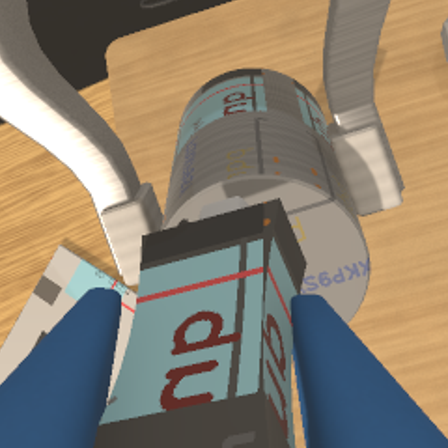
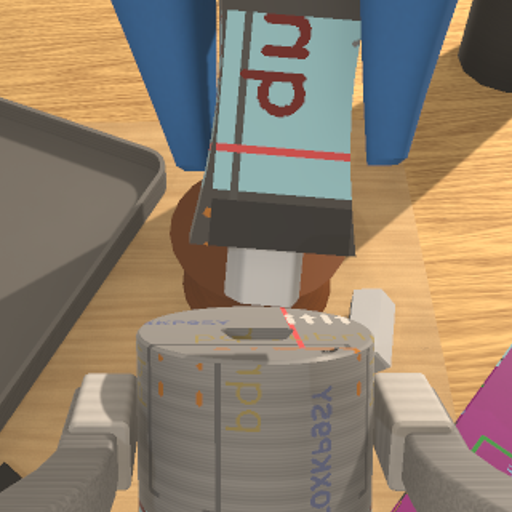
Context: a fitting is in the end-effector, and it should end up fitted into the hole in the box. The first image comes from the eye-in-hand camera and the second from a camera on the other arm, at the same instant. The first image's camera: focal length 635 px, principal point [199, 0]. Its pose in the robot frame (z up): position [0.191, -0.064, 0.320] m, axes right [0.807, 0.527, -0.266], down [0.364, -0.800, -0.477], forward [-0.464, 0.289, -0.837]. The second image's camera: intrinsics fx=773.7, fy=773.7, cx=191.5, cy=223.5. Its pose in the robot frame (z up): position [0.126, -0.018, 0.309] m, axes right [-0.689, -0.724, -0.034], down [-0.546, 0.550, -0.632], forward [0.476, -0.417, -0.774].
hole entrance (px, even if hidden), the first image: [254, 259]
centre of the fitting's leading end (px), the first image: [227, 217]
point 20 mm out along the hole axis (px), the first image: [259, 354]
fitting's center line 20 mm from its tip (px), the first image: [213, 318]
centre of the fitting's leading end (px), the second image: [263, 301]
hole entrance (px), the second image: [258, 333]
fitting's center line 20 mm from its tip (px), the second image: [277, 147]
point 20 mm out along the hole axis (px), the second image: [258, 199]
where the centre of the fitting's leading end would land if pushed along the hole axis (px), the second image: [262, 358]
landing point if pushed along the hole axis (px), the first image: [228, 189]
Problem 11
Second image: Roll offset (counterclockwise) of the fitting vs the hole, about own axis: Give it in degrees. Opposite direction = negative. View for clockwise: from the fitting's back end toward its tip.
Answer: 1
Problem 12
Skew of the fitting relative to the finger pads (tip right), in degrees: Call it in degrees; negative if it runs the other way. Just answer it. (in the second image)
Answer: -6
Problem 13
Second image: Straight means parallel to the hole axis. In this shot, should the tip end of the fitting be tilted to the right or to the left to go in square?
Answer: It should be tilted to the right.
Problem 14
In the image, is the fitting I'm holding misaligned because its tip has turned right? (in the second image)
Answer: No
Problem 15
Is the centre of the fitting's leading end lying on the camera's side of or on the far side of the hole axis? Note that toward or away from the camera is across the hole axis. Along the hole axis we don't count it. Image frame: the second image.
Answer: camera's side
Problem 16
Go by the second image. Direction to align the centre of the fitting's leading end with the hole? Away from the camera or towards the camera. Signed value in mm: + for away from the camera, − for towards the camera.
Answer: 14
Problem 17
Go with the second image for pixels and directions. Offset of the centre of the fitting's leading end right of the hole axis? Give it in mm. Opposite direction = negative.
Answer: 1
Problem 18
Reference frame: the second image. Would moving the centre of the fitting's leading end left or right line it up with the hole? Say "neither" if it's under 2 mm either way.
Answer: neither
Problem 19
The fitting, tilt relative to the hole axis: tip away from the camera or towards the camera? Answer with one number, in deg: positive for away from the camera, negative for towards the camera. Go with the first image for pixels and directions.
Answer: -2
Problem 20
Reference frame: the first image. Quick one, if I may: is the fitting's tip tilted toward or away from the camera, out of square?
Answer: Toward
